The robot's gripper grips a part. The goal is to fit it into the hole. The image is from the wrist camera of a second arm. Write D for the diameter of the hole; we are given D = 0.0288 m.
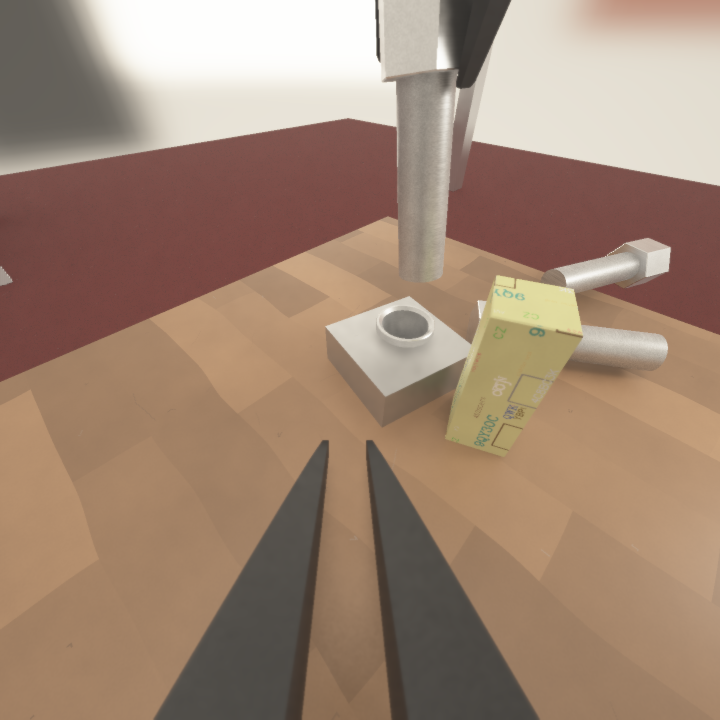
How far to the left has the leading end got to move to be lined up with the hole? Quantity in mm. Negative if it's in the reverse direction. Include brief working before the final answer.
Leading end at [420, 273], hole at [405, 321]
Gap along the axis ≈ 31.5 mm
Pushed straight in, it lands at [412, 319]
Its miss has a component of 6.9 px to the right
Scale that way ≈ 1.64 px/mm
Offset = 6.9 / 1.64 = 4.2 mm
=> 4.2

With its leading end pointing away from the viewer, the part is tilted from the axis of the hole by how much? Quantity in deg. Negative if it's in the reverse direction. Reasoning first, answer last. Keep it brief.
Leading end at [420, 273]
50 mm back along its center line: [423, 168]
If it were straight, that would be at [437, 171]
The difference has a component of 3.2 px away from the viewer
At about 0.63 px/mm, that's 3.2 / 0.63 = 5.1 mm
Its back end leans asin(5.1 / 50) = 6° that way, so its leading end points toward the viewer
=> -6

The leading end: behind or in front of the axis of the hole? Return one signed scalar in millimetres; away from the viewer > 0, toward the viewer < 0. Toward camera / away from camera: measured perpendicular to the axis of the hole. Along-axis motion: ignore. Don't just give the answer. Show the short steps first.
Leading end at [420, 273], hole at [405, 321]
Gap along the axis ≈ 31.5 mm
Pushed straight in, it lands at [412, 319]
Its miss has a component of 3.1 px away from the viewer
Scale that way ≈ 0.99 px/mm
Offset = 3.1 / 0.99 = 3.1 mm
=> 3.1

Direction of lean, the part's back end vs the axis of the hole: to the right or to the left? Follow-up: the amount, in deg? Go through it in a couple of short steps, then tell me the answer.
Leading end at [420, 273]
50 mm back along its center line: [423, 168]
If it were straight, that would be at [437, 171]
The difference has a component of 14.2 px to the left
At about 2.25 px/mm, that's 14.2 / 2.25 = 6.3 mm
Its back end leans asin(6.3 / 50) = 7° that way, so its leading end points to the right
=> 7° left

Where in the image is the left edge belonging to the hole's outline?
[382, 318]

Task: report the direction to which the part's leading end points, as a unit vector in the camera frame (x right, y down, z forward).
[0.09, 0.79, 0.60]

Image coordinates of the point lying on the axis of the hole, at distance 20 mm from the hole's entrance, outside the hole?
[409, 293]

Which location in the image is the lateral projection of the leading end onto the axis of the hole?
[412, 275]
